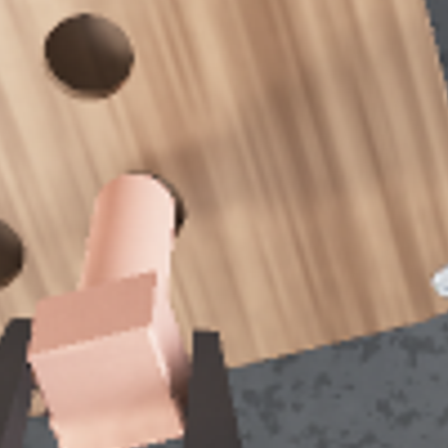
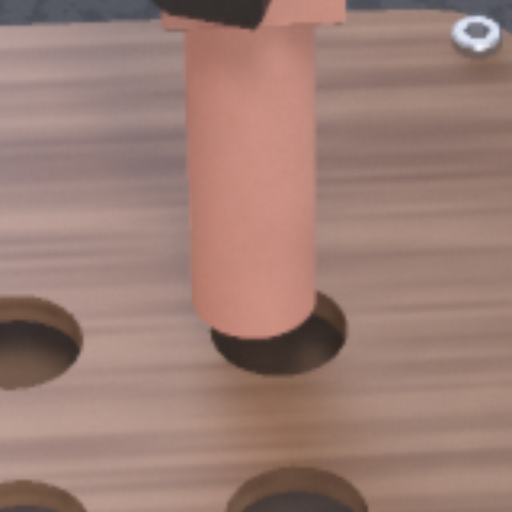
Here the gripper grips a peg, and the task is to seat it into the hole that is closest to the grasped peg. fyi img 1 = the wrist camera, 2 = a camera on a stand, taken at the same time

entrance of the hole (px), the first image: (141, 212)
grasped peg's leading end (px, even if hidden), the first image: (135, 206)
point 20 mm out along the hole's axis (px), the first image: (129, 284)
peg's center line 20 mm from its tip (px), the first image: (125, 279)
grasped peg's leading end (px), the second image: (254, 308)
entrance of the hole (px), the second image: (279, 329)
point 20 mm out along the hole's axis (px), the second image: (275, 140)
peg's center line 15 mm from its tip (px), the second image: (251, 166)
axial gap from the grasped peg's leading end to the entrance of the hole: 2.3 mm
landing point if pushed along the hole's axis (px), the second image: (254, 329)
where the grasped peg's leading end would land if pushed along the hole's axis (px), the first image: (136, 198)

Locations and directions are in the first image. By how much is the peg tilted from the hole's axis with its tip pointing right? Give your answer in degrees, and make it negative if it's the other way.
-1

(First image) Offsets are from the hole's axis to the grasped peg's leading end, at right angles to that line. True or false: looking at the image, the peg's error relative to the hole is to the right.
False

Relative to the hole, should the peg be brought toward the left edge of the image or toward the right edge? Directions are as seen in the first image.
It should be brought toward the right edge.

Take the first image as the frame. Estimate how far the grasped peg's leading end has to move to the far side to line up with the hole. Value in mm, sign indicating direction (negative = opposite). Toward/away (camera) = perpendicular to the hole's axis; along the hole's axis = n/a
1.8

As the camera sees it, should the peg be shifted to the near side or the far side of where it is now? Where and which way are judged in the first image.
the far side

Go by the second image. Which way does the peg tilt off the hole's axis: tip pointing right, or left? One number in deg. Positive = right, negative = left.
0
